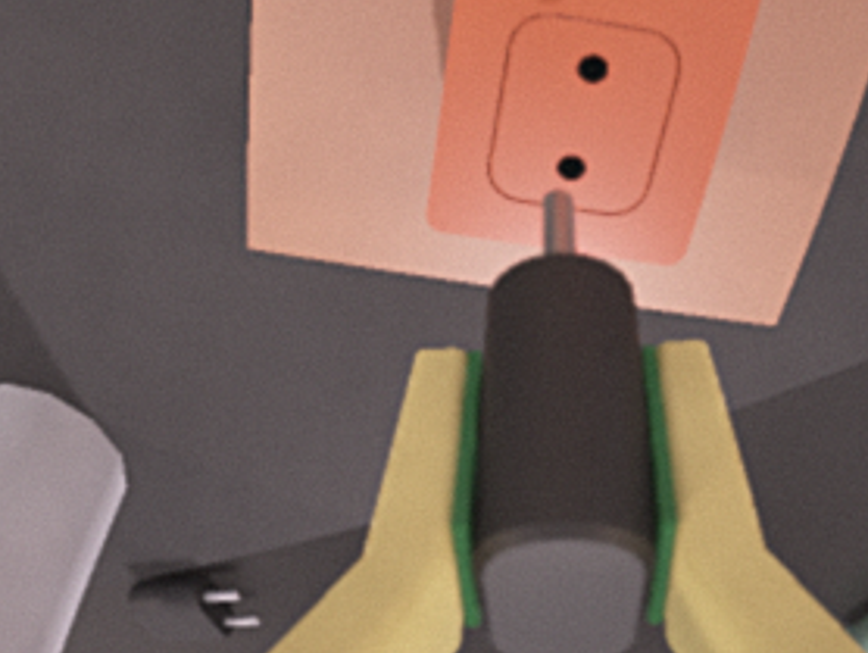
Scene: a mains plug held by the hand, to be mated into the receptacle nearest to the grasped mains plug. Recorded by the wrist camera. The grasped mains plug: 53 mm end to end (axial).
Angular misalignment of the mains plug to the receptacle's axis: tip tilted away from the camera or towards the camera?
towards

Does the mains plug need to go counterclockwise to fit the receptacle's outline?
No

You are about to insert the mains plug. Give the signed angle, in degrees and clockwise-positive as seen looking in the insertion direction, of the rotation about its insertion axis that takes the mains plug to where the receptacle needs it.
+13°

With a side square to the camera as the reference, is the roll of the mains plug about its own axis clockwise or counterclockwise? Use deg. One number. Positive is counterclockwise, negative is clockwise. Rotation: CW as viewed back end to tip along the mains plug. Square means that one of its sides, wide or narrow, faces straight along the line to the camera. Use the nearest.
0

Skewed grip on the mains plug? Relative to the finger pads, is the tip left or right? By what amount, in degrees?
0 deg

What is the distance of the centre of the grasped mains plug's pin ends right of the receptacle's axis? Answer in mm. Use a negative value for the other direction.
-4.8

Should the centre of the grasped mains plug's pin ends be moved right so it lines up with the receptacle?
yes

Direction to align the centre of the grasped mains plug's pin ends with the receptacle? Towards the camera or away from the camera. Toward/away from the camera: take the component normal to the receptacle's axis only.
towards

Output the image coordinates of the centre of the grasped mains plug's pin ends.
[559, 251]

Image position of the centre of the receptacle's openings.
[582, 119]

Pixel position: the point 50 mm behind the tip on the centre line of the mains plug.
[563, 583]

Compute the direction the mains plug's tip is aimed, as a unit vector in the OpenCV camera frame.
[0.10, -0.66, 0.74]

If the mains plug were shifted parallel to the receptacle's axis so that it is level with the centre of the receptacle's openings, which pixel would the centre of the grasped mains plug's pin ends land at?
[554, 134]
